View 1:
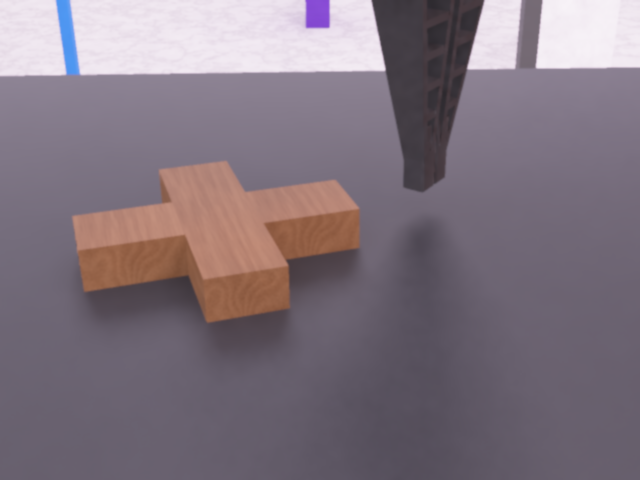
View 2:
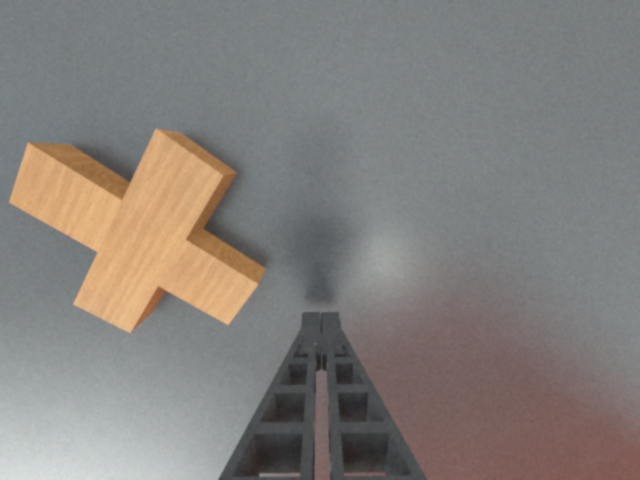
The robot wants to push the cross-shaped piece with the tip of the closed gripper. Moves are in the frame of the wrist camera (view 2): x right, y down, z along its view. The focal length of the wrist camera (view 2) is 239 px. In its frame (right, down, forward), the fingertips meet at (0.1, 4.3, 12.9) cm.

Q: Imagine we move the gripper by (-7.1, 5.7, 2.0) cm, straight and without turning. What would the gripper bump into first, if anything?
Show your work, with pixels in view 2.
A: Path of the gripper's tip: (320, 319) to (205, 400)
Height above the table: 1.1 cm to 1.1 cm
Nothing is in the way.
Answer: Nothing

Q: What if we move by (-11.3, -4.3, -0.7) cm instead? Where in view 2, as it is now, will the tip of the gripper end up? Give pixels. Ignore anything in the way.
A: (97, 239)

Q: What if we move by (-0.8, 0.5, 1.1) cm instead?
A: (306, 320)

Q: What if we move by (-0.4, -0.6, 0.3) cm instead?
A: (314, 305)
